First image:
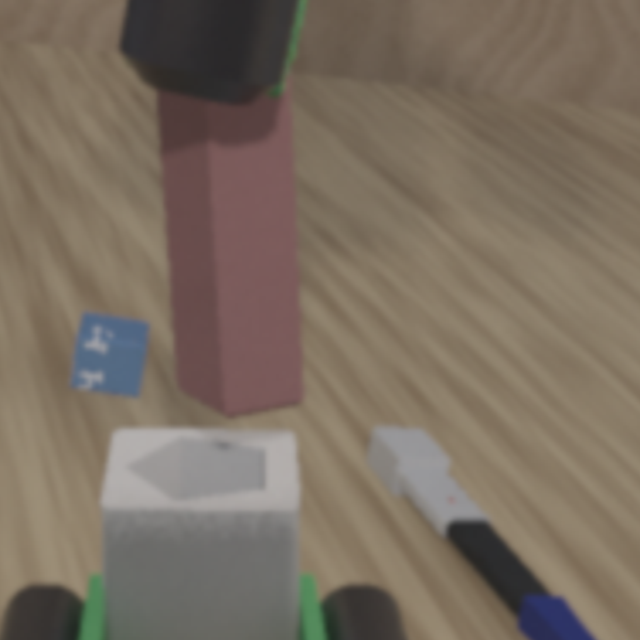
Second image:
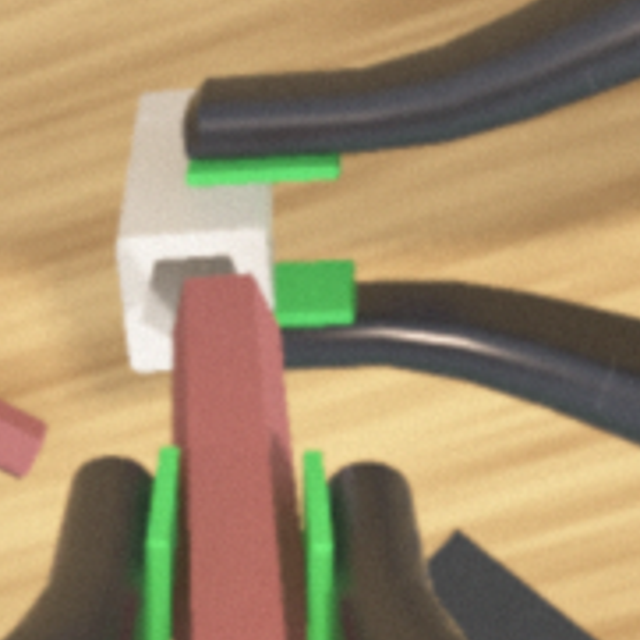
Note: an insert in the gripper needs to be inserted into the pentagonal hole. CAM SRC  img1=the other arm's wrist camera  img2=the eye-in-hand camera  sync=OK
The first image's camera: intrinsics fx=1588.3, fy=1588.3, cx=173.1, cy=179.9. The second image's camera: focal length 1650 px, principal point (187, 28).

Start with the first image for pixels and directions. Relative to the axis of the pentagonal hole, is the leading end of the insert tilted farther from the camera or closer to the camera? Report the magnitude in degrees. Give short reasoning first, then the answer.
Leading end at (246, 393)
20 mm back along its center line: (232, 136)
If it were straight, that would be at (247, 132)
The difference has a component of 3.0 px closer to the camera
At about 3.34 px/mm, that's 3.0 / 3.34 = 0.9 mm
Its tail end leans asin(0.9 / 20) = 3° that way, so its leading end points farther from the camera
Answer: farther, 3 degrees

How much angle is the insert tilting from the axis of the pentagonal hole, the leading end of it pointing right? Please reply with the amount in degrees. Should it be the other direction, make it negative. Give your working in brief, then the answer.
Leading end at (246, 393)
20 mm back along its center line: (232, 136)
If it were straight, that would be at (247, 132)
The difference has a component of 15.4 px left
At about 14.1 px/mm, that's 15.4 / 14.1 = 1.1 mm
Its tail end leans asin(1.1 / 20) = 3° that way, so its leading end points right
Answer: 3

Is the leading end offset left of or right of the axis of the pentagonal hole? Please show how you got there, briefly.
Leading end at (246, 393), pentagonal hole at (202, 467)
Gap along the axis ≈ 7.5 mm
Pushed straight in, it lands at (246, 484)
Its miss has a component of 44.0 px right
Scale that way ≈ 13.03 px/mm
Offset = 44.0 / 13.03 = 3.4 mm
Answer: right

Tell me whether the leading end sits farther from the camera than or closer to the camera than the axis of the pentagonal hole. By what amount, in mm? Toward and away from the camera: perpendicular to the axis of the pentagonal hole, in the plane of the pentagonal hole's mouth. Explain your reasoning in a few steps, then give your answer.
The first image: leading end at (246, 393), pentagonal hole at (202, 467)
The second image: leading end at (222, 310), pentagonal hole at (196, 301)
Let g be the gap along the axis, d the offset away from the first image's camera, and s the offset to the right in the first image
s ≈ 3.4 mm
In the first image it looks 5.5 mm out along the axis: 0.9 g + 0.43 d - 0.01 s = 5.5
In the second image it looks 2.4 mm across the axis (right is positive): -0.99 d - 0.16 s = 2.4
Solving: g = 7.6 mm, d = -3.0 mm
Answer: closer, 3.0 mm

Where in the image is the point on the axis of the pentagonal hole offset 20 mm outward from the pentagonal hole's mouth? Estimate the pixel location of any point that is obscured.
(201, 221)

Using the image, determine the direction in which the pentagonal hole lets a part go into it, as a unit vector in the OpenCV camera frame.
[0.01, 0.96, 0.26]

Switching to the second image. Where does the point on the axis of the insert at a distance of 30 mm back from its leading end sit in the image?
(236, 542)

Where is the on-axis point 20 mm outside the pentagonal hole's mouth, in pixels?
(189, 426)

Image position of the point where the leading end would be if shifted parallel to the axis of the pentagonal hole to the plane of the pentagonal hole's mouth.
(224, 268)
